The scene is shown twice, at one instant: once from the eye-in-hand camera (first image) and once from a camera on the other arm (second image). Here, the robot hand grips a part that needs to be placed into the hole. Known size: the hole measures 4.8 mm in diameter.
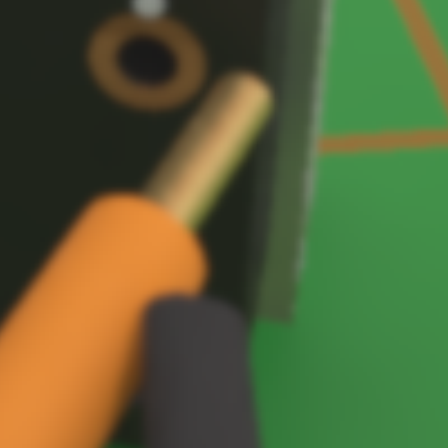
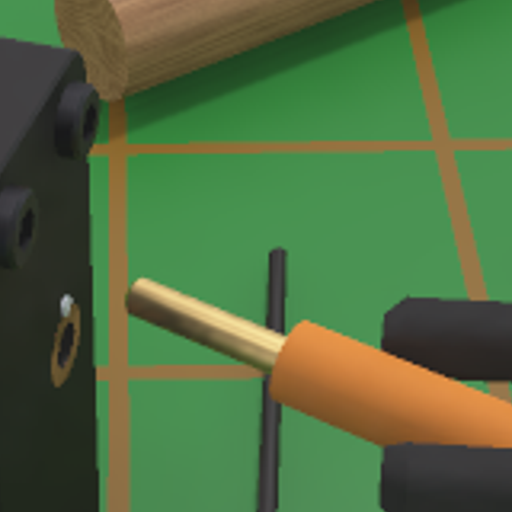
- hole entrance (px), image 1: (146, 61)
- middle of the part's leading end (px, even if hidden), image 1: (246, 93)
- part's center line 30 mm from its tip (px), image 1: (56, 378)
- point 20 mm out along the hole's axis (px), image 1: (95, 241)
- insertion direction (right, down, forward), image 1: [0.22, -0.51, 0.83]
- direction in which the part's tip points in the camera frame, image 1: [0.45, -0.48, 0.76]
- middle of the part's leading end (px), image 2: (131, 294)
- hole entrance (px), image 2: (65, 345)
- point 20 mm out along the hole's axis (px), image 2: (263, 388)
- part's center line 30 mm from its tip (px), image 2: (404, 408)
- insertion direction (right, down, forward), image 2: [-0.95, -0.21, 0.24]
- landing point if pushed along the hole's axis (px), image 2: (90, 285)
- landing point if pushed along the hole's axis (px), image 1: (254, 57)
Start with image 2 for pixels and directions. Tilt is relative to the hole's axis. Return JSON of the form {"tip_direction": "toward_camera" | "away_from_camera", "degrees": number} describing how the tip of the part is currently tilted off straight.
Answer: {"tip_direction": "away_from_camera", "degrees": 10}
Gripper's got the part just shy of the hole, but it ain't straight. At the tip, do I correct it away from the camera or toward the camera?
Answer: Toward
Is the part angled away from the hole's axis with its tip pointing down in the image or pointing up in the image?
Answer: up
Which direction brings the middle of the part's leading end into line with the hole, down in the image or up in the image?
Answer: down
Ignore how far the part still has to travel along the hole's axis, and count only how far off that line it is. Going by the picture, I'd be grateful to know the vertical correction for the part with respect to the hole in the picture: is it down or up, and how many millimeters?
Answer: Down, 6 mm
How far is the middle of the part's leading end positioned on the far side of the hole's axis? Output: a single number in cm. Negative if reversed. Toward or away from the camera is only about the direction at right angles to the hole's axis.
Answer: +0.4
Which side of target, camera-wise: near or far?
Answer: Far.
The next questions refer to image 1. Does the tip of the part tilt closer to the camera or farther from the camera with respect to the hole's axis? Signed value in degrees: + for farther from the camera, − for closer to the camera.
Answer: -3
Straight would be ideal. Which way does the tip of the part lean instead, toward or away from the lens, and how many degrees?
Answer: Toward the lens, 3°
